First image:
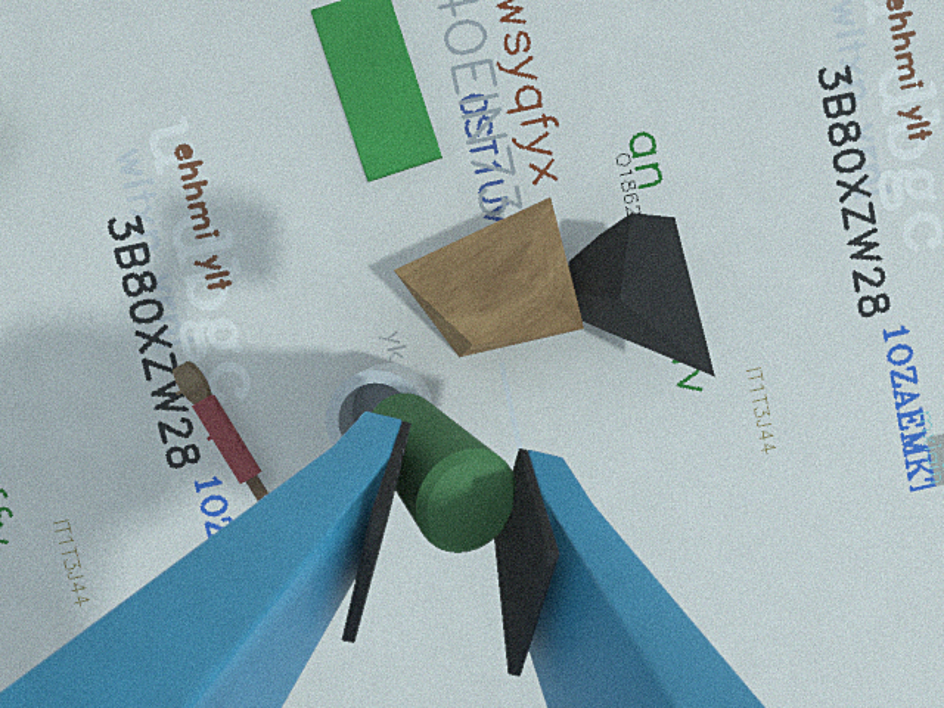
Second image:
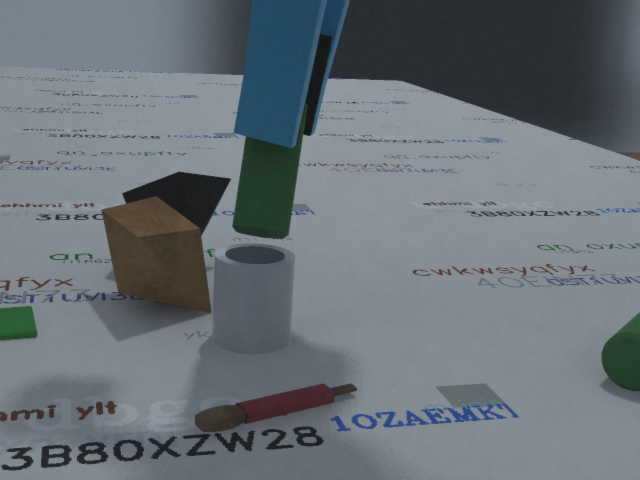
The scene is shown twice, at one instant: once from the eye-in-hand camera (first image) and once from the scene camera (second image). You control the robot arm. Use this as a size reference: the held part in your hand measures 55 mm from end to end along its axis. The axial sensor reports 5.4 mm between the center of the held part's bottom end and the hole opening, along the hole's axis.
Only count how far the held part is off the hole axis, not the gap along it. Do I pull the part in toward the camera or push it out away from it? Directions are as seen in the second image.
Pull it in toward the camera, 8 mm.

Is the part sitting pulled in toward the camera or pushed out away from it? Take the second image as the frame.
Pushed out away from the camera, 8 mm.

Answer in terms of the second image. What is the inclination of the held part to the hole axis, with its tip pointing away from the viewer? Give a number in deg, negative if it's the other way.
-21

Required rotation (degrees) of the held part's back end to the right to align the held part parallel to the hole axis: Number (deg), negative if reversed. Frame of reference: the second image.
-6
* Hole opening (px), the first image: (375, 420)
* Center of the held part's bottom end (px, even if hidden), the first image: (401, 428)
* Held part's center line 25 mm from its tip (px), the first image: (427, 456)
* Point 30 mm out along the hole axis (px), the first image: (356, 442)
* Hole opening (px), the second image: (255, 254)
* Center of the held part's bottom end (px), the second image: (259, 235)
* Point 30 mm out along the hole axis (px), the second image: (258, 177)
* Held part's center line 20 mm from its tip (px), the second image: (267, 184)
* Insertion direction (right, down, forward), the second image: [-0.06, 0.96, 0.28]
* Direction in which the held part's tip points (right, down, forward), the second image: [-0.14, 0.99, -0.08]
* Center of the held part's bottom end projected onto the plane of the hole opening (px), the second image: (259, 248)
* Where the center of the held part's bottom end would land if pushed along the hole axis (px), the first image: (403, 424)

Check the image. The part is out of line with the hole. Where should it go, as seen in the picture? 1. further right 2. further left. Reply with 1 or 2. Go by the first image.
2

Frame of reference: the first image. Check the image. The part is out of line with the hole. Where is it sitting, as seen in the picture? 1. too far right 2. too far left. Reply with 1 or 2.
1
